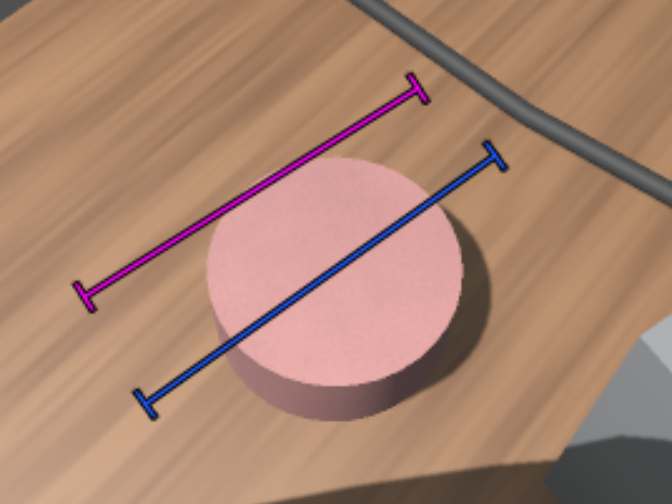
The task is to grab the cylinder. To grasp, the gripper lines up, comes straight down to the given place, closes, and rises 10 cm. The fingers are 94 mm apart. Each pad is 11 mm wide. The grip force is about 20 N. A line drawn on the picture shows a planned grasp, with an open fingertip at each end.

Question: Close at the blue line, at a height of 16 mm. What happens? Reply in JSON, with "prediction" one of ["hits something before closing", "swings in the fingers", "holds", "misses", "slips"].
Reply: {"prediction": "holds"}
